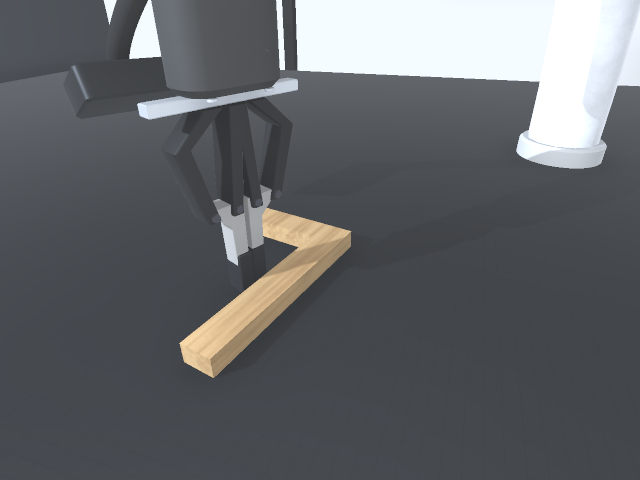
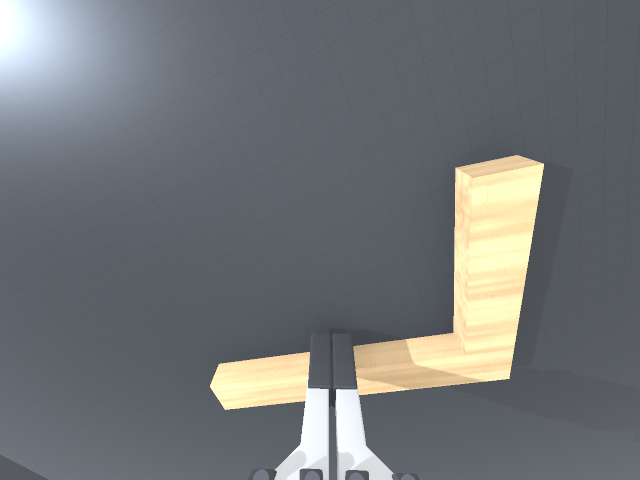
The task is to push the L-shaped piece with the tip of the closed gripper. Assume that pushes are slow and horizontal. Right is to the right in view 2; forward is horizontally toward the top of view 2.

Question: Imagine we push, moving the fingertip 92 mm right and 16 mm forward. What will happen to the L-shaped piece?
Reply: It slides along with almost no turn.

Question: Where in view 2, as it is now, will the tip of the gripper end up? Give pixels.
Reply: [534, 323]
